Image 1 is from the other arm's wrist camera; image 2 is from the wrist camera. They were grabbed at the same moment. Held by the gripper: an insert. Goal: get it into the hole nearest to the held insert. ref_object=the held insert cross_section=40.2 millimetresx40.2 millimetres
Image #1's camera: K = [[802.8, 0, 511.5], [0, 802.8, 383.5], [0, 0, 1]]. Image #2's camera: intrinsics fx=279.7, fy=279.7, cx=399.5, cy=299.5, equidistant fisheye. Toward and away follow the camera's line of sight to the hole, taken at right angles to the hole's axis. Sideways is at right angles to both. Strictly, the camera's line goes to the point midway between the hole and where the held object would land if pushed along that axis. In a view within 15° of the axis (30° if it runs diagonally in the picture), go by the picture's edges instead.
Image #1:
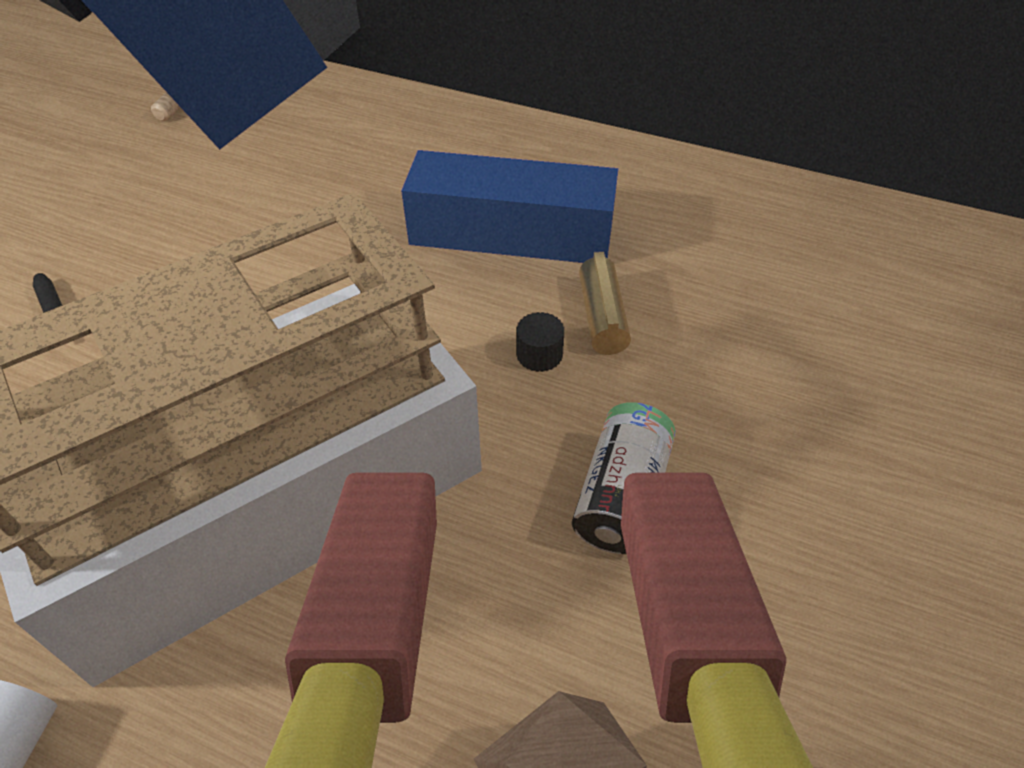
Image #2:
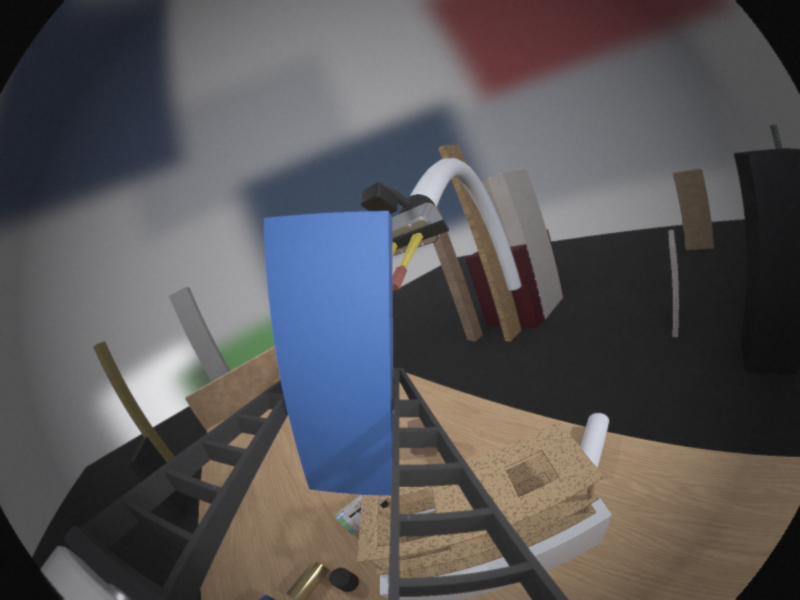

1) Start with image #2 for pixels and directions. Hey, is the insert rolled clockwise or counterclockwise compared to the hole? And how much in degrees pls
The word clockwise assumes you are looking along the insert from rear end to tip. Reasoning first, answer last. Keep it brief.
Across its tip, its midline runs from [318, 461] to [393, 466]
Matched to the hole, that would run from [317, 462] to [393, 465]
So it's rolled about 2° clockwise
Answer: 2 degrees clockwise

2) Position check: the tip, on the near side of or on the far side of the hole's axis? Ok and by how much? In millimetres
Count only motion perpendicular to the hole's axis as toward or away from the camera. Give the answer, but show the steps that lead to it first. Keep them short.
Image #2: tip at [355, 464], hole at [404, 516]
Image #1: tip at [250, 77], hole at [308, 269]
Let g be the gap along the axis, d the offset away from image #2's camera, and s the offset to the right in image #2
s ≈ -4.8 mm
In image #2 it looks 37.3 mm out along the axis: 0.6 g + 0.8 d + 0.01 s = 37.3
In image #1 it looks 60.6 mm out along the axis: 0.76 g - 0.48 d - 0.45 s = 60.6
Solving: g = 72.2 mm, d = -7.5 mm
Answer: 7.5 mm to the near side

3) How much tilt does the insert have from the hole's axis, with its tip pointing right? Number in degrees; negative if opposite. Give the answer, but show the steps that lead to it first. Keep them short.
Tip at [355, 464]
50 mm back along its center line: [345, 386]
If it were straight, that would be at [306, 391]
The difference has a component of 35.8 px right
At about 2.21 px/mm, that's 35.8 / 2.21 = 16.2 mm
Its rear end leans asin(16.2 / 50) = 19° that way, so its tip points left
Answer: -19

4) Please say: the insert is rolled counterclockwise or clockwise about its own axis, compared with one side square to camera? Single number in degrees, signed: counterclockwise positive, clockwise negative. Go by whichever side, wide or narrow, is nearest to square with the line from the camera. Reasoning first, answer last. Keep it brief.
Across its tip, its midline runs from [318, 461] to [393, 466]
Square to the camera, that would run from [317, 467] to [392, 460]
So it's rolled about 13° clockwise
Answer: -13
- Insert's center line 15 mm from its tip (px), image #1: [219, 39]
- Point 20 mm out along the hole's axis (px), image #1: [297, 227]
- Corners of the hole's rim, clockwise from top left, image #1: [232, 259], [335, 218], [386, 280], [278, 327]
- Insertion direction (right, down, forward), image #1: [0.01, 0.64, 0.77]
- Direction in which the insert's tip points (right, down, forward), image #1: [0.32, 0.43, 0.84]
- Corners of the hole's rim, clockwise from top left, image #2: [377, 499], [430, 486], [438, 533], [376, 546]
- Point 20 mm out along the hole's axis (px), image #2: [393, 502]
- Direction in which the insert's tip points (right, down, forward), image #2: [0.00, 0.97, 0.24]
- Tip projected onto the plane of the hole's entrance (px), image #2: [404, 526]
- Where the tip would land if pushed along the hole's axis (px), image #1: [299, 255]

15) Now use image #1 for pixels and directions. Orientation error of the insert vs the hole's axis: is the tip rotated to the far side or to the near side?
Far side

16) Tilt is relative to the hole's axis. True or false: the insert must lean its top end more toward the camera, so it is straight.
False
